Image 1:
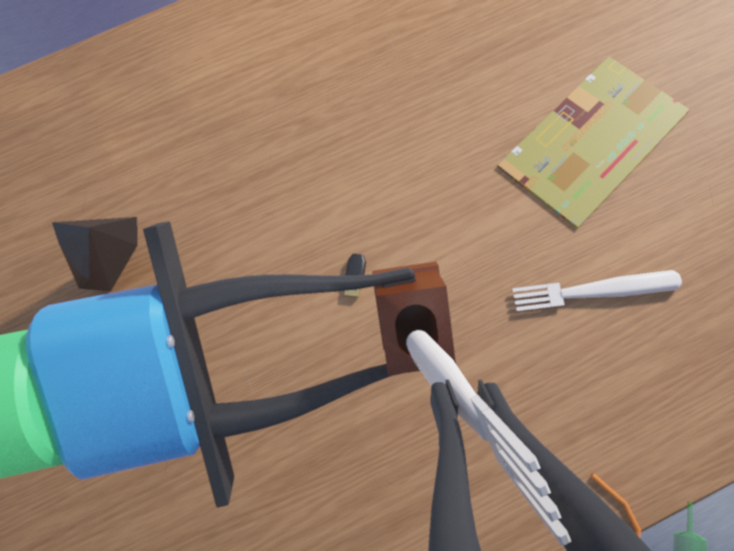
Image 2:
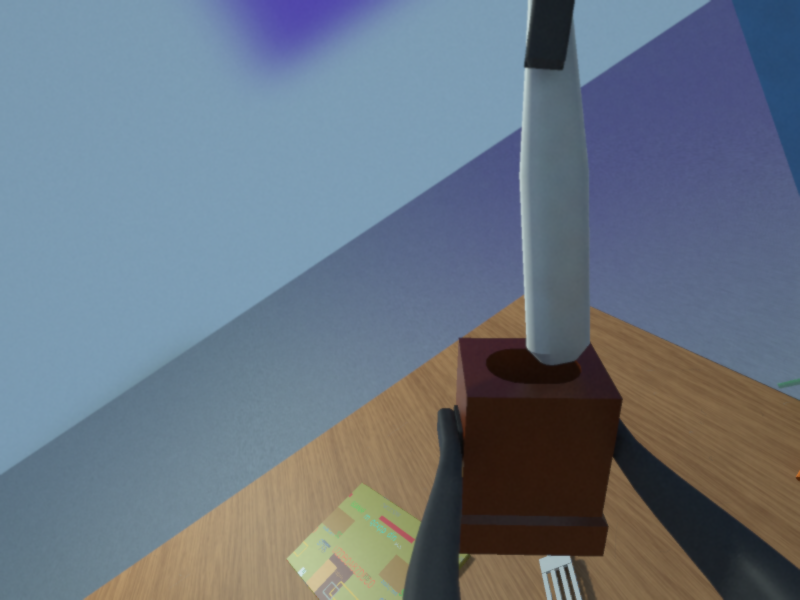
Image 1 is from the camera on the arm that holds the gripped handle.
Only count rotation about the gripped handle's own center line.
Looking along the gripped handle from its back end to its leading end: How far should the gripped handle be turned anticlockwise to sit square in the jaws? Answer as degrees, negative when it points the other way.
-24.9
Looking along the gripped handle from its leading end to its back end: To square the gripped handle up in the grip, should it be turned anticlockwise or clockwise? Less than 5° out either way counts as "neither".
Anticlockwise
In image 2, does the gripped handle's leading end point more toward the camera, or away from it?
Away
